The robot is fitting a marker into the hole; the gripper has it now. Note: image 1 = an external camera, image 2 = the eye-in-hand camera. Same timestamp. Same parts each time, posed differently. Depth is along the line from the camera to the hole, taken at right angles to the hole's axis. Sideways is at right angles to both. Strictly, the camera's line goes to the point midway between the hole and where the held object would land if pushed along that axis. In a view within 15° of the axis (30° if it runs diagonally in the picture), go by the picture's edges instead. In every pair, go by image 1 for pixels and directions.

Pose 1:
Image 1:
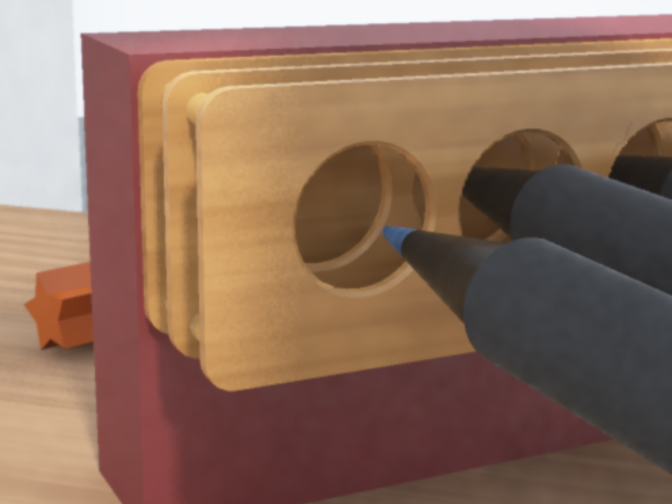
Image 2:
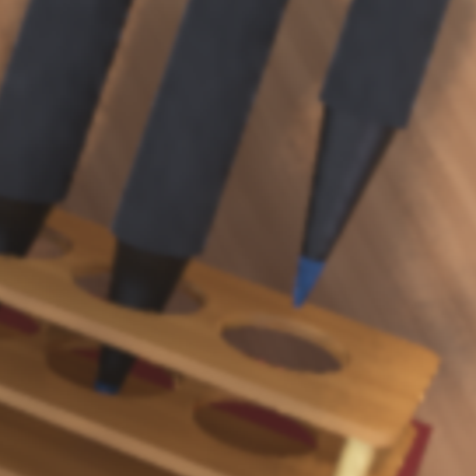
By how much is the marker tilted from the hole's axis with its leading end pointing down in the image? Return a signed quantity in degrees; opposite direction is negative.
0
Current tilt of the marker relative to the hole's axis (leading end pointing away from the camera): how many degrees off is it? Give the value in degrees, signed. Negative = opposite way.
0
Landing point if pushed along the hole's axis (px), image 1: (366, 220)

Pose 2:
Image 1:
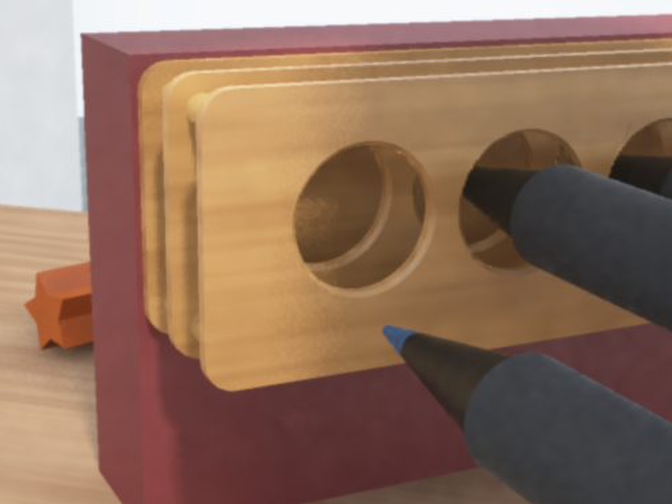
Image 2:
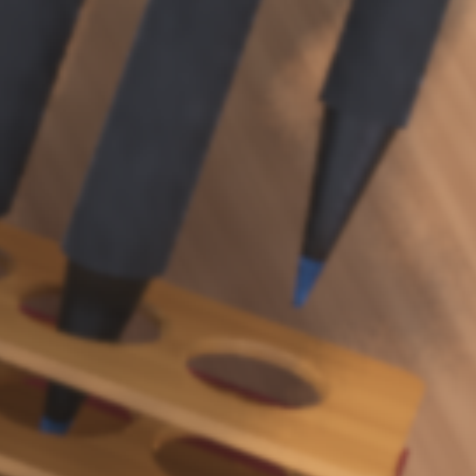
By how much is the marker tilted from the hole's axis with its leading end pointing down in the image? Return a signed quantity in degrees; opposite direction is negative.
1
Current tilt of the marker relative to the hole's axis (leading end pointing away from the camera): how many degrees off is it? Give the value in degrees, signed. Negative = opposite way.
0
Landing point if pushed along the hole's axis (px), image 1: (365, 315)

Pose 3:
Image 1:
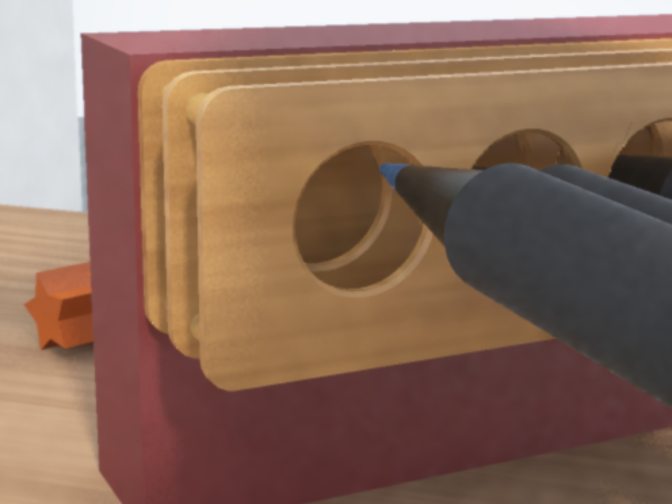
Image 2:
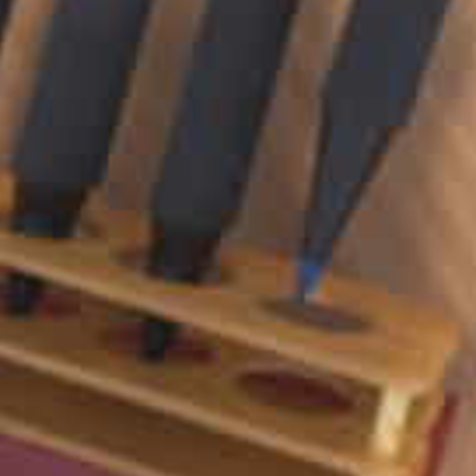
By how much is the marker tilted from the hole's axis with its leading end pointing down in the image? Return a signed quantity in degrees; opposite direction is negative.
-1
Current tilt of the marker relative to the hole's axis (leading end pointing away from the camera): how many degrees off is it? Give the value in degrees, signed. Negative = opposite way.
3
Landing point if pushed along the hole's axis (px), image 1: (378, 166)

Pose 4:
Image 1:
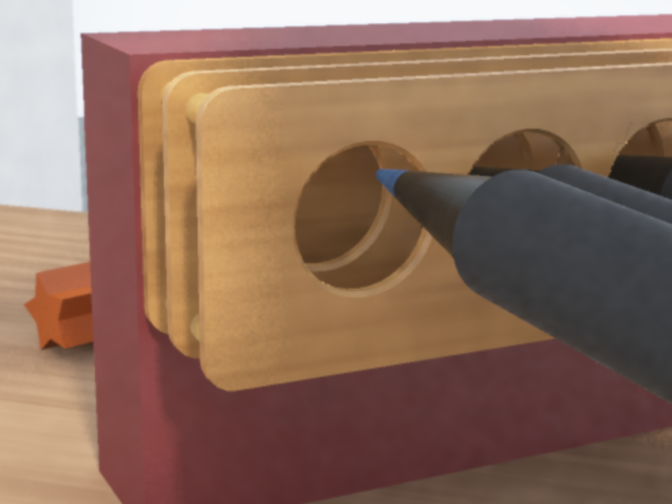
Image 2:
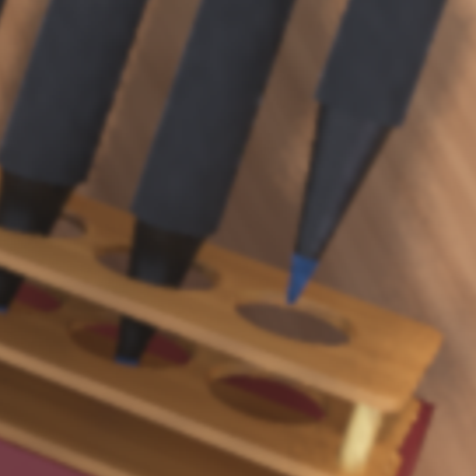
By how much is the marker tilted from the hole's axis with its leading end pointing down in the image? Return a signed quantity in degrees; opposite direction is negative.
0
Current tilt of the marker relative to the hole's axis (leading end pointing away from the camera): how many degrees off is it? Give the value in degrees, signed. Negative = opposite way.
1
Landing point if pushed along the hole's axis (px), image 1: (366, 167)

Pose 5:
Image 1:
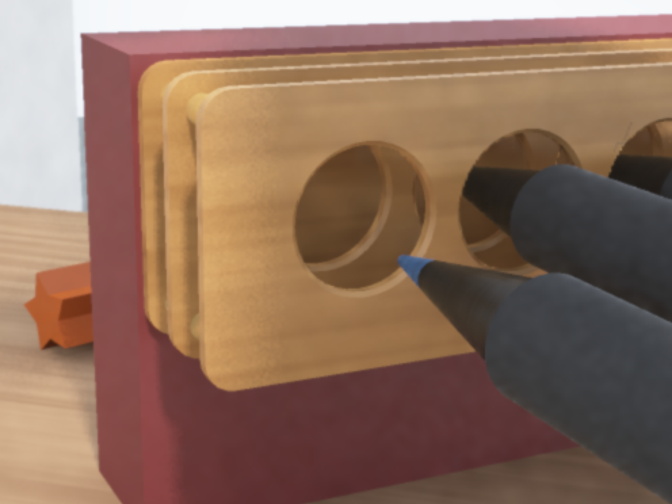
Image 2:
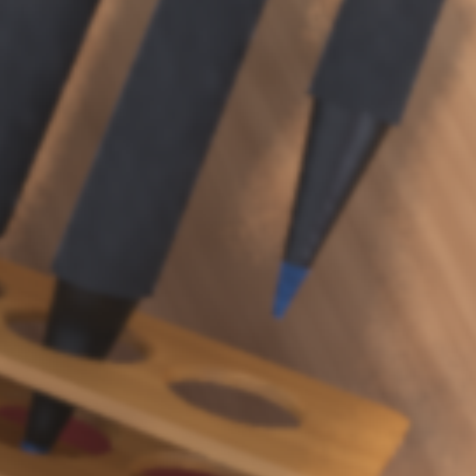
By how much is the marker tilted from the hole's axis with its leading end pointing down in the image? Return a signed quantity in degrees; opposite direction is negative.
0
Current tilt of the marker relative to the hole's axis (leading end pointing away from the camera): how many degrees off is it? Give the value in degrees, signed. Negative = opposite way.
0
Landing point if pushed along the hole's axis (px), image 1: (362, 237)
